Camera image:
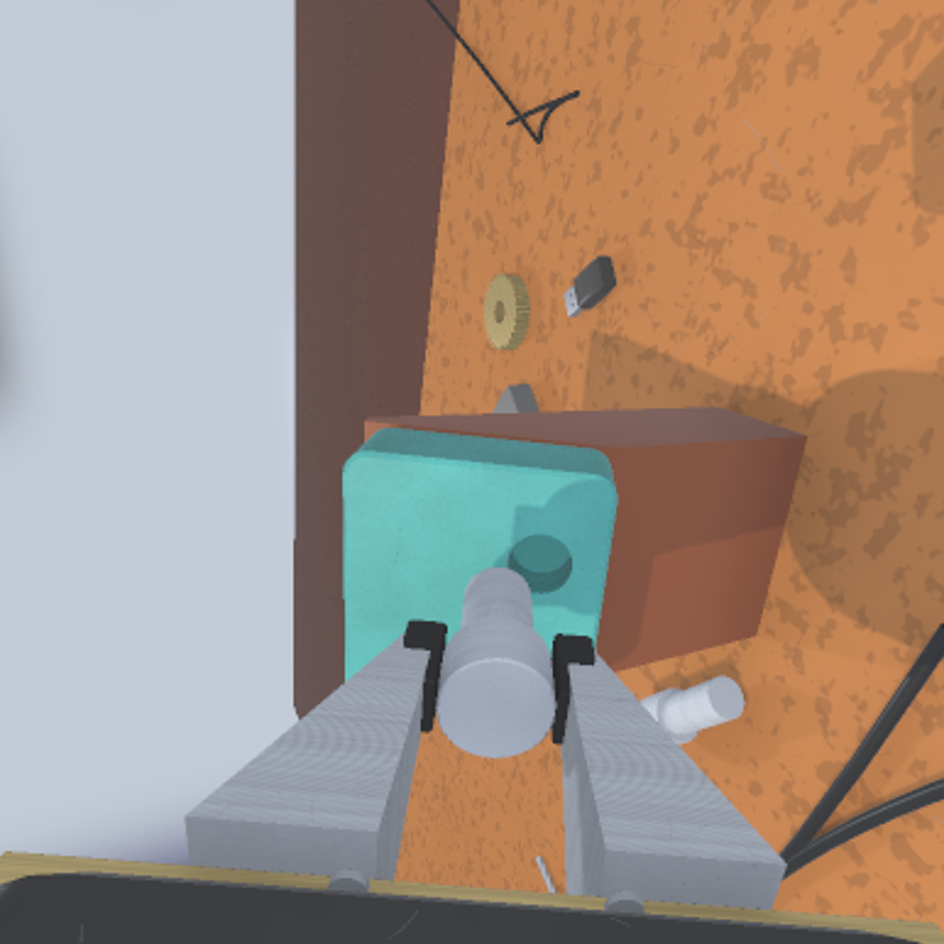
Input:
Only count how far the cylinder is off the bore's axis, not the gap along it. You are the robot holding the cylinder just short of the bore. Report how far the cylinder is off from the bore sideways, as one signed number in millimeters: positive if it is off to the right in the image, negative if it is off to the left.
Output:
-10 mm

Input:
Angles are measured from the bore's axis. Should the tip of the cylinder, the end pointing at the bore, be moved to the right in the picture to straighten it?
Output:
Yes

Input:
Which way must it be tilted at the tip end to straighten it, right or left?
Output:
right

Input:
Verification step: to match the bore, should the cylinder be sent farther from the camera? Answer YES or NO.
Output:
NO

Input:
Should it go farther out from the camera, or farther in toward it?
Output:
Farther in toward the camera, 6 mm.
